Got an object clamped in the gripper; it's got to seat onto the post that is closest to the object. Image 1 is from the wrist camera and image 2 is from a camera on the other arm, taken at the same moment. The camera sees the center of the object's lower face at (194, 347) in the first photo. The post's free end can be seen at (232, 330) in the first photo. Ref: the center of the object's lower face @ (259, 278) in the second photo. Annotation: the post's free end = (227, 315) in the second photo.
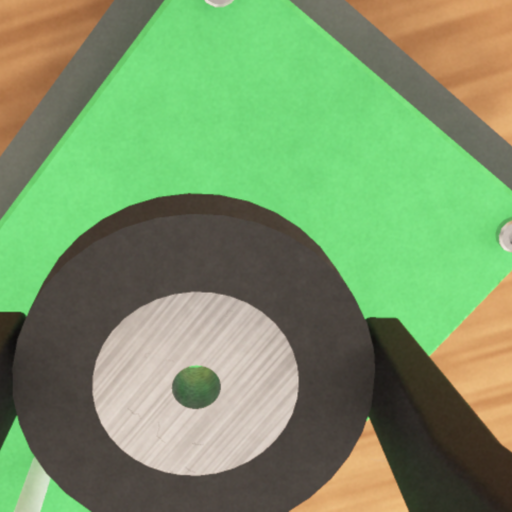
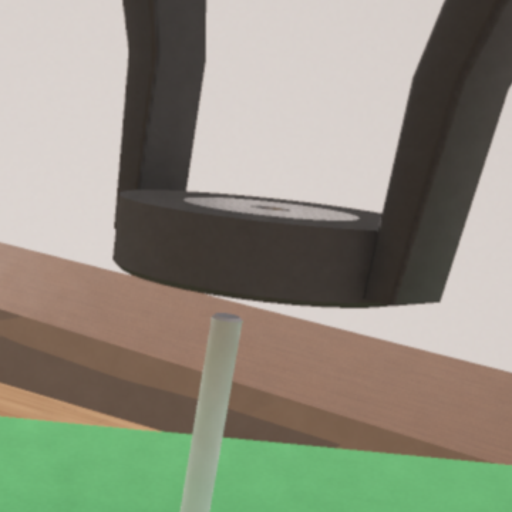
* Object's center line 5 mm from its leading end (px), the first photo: (195, 368)
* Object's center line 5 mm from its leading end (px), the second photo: (265, 240)
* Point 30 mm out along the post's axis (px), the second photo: (265, 86)
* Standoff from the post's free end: 6.2 mm
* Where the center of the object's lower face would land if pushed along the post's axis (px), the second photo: (251, 324)
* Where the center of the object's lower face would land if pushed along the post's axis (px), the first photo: (194, 325)

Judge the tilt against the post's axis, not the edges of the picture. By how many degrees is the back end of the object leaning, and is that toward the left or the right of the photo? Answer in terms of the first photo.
1.5°, toward the right.

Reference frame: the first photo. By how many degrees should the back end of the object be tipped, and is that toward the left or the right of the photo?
1.5°, toward the left.

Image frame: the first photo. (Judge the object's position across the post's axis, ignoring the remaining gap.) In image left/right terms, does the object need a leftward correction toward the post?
No

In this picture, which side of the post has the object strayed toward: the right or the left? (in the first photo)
It has strayed toward the left.

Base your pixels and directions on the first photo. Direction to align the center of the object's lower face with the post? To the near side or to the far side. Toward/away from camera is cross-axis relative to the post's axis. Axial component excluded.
Far side

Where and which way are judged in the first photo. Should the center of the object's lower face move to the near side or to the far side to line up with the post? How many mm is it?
Far side, 1.0 mm
